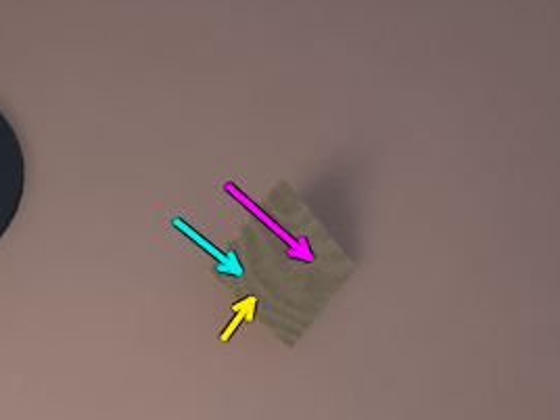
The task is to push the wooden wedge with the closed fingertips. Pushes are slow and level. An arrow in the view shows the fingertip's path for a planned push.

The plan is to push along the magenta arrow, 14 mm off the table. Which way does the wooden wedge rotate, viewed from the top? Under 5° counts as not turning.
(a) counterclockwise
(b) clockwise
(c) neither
b
